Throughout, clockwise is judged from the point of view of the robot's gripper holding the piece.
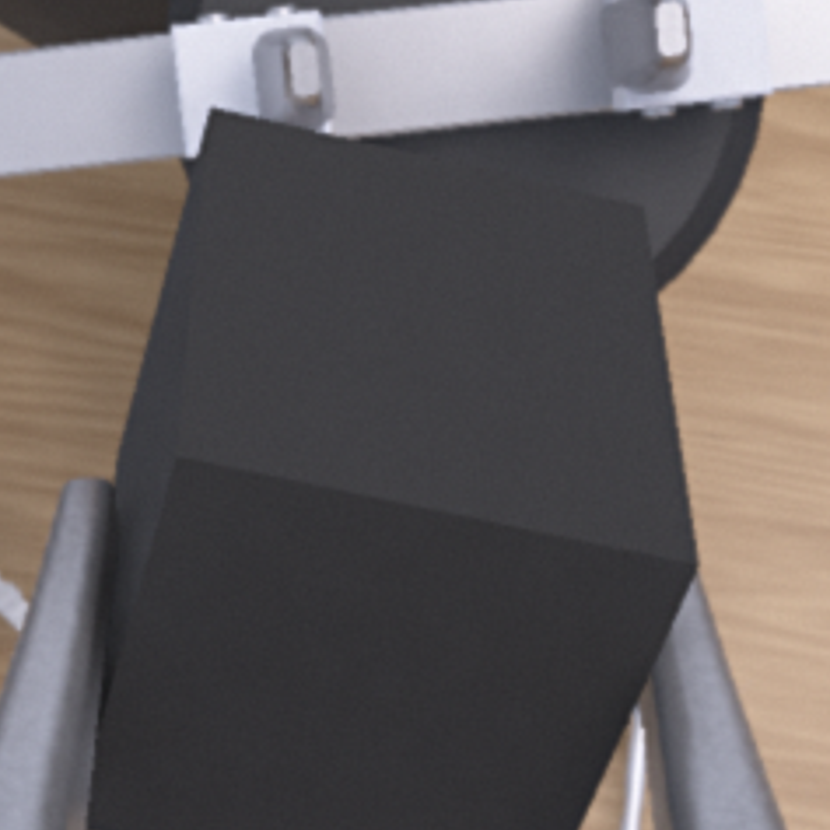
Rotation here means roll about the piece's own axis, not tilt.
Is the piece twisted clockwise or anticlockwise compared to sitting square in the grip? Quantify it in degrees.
clockwise, 15°
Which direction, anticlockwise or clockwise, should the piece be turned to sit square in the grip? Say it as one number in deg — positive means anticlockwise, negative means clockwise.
15
